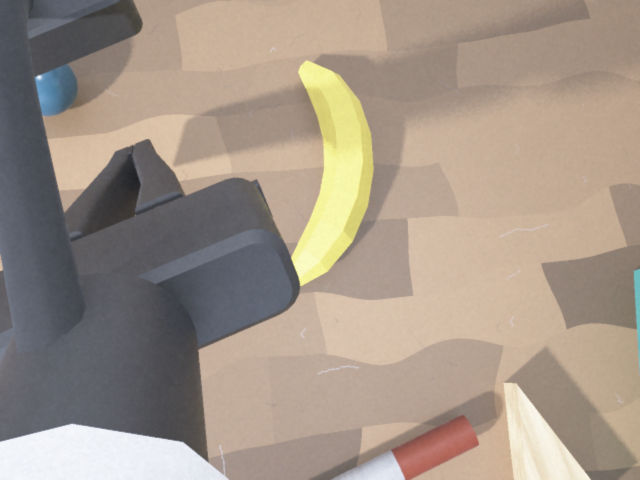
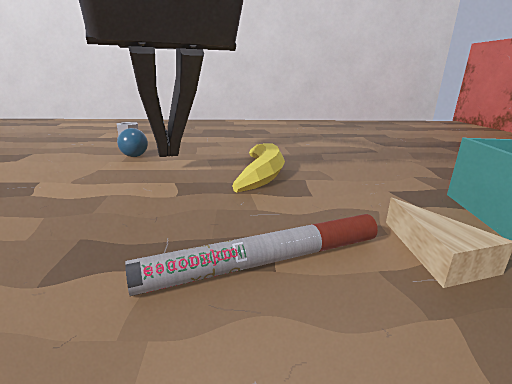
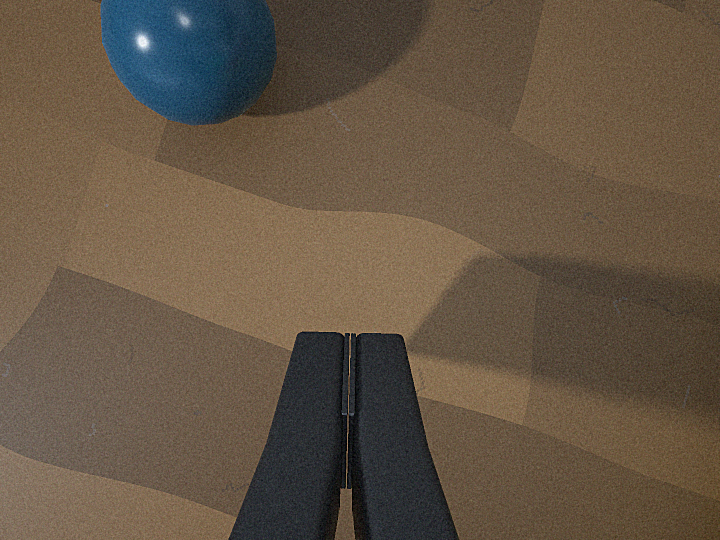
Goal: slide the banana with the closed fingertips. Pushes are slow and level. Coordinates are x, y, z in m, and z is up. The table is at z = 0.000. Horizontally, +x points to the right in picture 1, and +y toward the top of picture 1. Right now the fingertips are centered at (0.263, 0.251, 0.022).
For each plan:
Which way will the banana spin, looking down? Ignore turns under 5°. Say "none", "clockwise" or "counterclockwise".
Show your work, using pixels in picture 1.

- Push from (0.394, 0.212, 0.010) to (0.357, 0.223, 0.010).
Center of mass: (336, 168)
Path: (389, 240) to (318, 220)
Looking along the push, its line passes 0.031 m left of the center of mass.
Pushing on the left turns it clockwise.
Answer: clockwise
